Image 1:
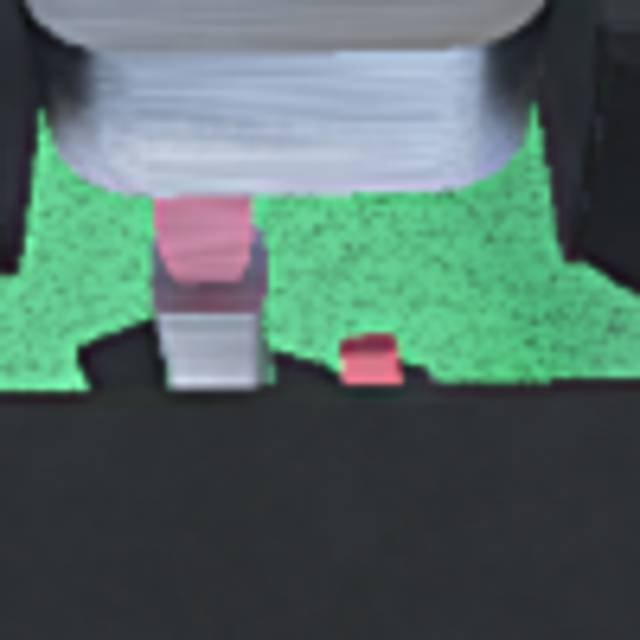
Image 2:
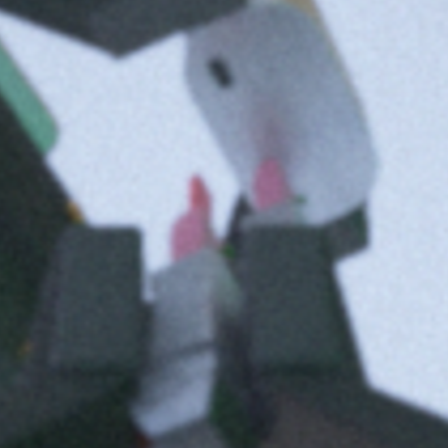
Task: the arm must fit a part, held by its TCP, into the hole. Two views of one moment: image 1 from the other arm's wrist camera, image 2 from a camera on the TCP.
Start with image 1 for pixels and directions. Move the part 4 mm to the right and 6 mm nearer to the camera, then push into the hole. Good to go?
Not yet. That move goes the wrong way. Swing the part's tail end 5° to the left and 2° nearer to the camera, pivoting on its tip. Move the part 4 mm to the right and 6 mm further from the camera. Then slide it straight in.

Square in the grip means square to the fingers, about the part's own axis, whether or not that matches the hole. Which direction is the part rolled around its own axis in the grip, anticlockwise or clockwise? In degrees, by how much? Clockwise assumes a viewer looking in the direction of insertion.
Can't tell exactly from this view: somewhere between 8° anticlockwise and 37° anticlockwise. I'd look again from closer, or from another side.
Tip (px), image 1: [368, 344]
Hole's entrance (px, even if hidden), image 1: [439, 131]
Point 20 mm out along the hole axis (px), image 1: [425, 278]
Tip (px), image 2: [201, 188]
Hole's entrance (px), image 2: [221, 73]
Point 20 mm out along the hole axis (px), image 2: [223, 137]
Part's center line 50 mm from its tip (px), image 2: [195, 398]
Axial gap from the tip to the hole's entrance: 21 mm
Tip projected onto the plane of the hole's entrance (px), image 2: [201, 119]
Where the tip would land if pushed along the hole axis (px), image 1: [375, 195]

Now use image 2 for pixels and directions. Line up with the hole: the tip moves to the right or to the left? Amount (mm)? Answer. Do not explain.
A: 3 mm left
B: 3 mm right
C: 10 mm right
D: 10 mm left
B

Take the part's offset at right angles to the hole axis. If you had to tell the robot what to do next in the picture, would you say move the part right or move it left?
I'd say move it right.
